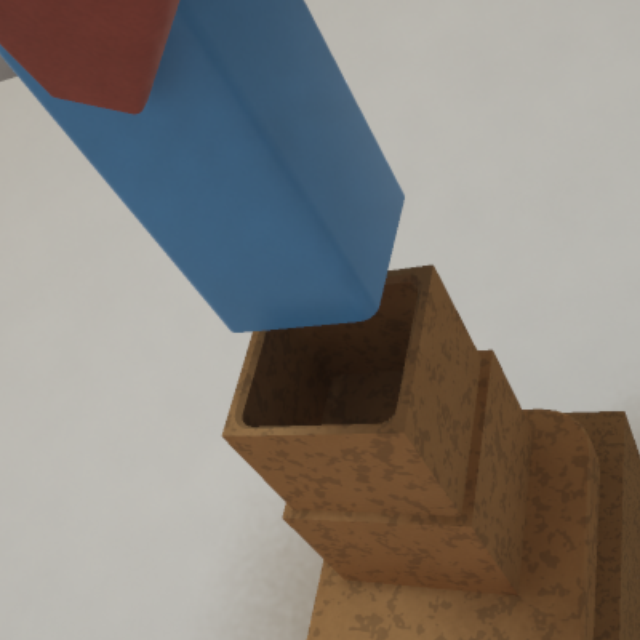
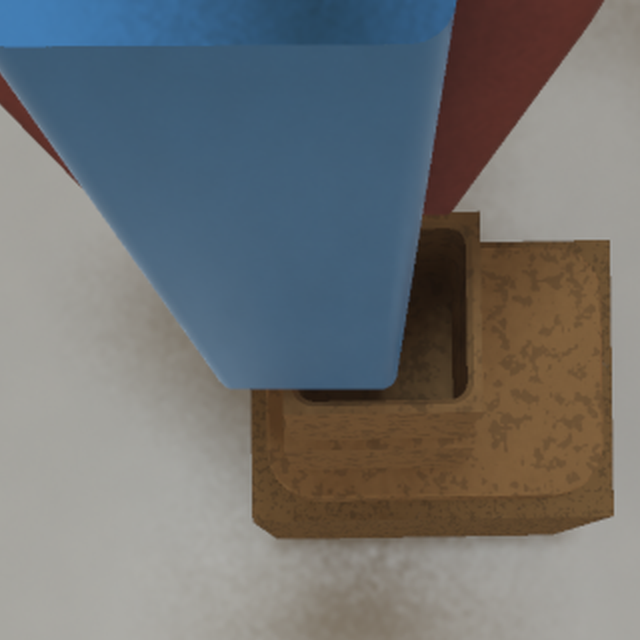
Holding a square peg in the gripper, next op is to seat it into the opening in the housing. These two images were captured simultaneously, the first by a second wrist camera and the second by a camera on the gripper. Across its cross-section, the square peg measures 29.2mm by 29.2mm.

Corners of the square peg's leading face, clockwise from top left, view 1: (265, 214), (407, 187), (376, 320), (224, 334)
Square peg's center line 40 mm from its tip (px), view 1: (200, 88)
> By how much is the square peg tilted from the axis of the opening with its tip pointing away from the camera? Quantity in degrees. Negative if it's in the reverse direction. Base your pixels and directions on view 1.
-0.7
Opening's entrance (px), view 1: (326, 351)
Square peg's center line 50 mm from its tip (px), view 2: (283, 178)
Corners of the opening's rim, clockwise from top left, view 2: (294, 229), (466, 225), (468, 397), (296, 400)
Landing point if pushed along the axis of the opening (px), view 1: (338, 297)
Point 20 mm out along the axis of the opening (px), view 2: (384, 278)
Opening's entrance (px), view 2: (381, 313)
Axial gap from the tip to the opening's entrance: 1.05 cm
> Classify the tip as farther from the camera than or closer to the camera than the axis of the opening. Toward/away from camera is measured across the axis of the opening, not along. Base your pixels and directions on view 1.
Farther
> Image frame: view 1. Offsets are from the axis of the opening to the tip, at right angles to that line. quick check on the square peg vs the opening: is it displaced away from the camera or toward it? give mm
away from the camera, 9.8 mm
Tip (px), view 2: (307, 298)
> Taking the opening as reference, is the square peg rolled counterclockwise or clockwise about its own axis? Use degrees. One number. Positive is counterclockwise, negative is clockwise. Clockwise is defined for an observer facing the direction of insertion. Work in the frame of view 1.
-1.1
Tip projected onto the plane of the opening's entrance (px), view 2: (310, 316)
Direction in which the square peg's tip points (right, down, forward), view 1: [0.52, 0.57, 0.64]
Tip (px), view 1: (315, 261)
